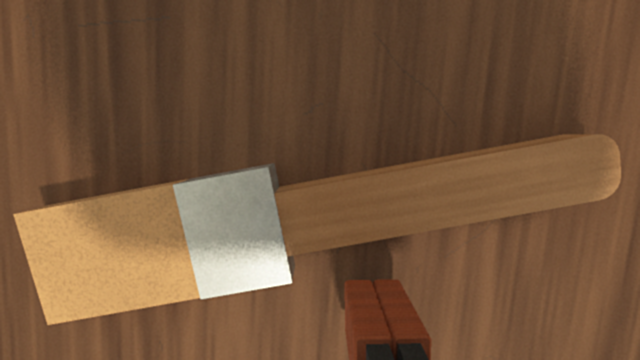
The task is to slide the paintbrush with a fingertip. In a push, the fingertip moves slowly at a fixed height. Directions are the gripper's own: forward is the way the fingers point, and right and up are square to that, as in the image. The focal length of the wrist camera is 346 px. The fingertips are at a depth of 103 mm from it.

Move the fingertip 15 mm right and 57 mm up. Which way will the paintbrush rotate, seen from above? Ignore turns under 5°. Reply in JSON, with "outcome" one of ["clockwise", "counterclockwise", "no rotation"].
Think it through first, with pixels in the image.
The push goes from (372, 305) to (426, 109).
In the image, it goes mostly up.
The center of mass is at (286, 219).
The push's line passes right of the center of mass.
Pushing up, right of the center of mass, turns it counterclockwise.
Answer: {"outcome": "counterclockwise"}

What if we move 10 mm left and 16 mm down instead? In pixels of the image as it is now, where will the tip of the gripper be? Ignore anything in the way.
(339, 354)
